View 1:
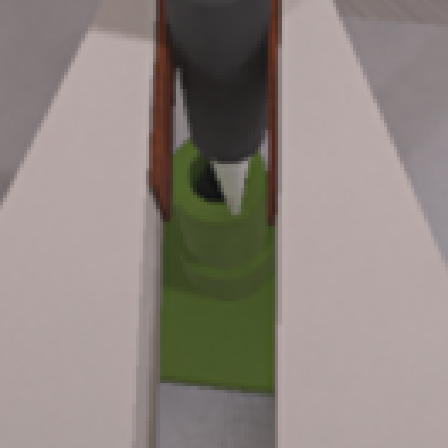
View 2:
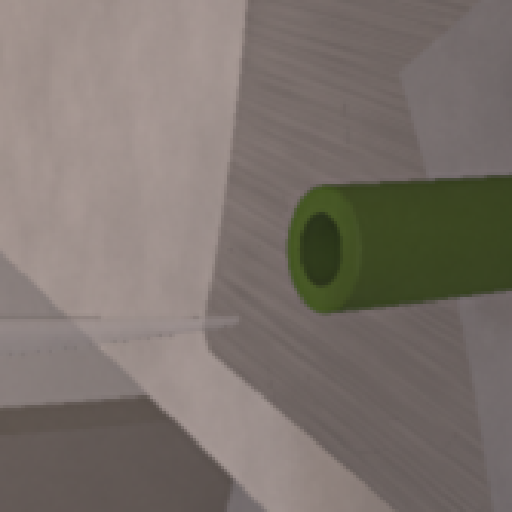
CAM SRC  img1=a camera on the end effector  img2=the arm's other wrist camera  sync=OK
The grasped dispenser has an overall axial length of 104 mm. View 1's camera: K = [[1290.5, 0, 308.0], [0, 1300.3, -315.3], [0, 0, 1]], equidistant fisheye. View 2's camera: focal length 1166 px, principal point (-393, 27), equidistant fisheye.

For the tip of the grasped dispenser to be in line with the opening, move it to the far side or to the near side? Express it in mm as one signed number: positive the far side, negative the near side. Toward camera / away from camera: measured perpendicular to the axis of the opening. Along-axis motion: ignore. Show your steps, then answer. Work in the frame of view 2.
View 2: tip at (236, 320), opening at (320, 249)
View 1: tip at (234, 211), opening at (217, 175)
Let g be the gap along the axis, d the offset away from view 2's camera, and s the offset downward in view 2
s ≈ 8.0 mm
In view 2 it looks 10.6 mm out along the axis: 0.8 g + 0.6 d - 0.02 s = 10.6
In view 1 it looks 1.9 mm across the axis (right is positive): -0.87 d - 0.49 s = 1.9
Solving: g = 18.5 mm, d = -6.7 mm
Final answer: 6.7
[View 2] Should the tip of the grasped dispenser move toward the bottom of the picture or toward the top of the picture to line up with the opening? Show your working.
Tip at (236, 320), opening at (320, 249)
Gap along the axis ≈ 18.4 mm
Pushed straight in, it lands at (352, 308)
Its miss has a component of 62.1 px toward the bottom of the picture
Scale that way ≈ 7.81 px/mm
Offset = 62.1 / 7.81 = 8.0 mm
Final answer: up
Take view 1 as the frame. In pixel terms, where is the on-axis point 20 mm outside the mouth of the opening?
(213, 147)
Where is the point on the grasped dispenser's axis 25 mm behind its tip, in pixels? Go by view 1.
(231, 174)
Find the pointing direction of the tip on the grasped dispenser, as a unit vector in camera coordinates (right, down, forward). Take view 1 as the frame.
[-0.04, 0.57, 0.82]
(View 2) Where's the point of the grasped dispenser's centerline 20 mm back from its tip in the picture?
(89, 331)
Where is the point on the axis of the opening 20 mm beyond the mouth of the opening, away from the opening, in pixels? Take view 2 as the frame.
(195, 258)
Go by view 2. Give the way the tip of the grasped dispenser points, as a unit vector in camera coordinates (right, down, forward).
[1.00, 0.02, 0.03]
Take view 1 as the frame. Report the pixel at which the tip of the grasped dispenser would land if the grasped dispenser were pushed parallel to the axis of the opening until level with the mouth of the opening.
(236, 232)
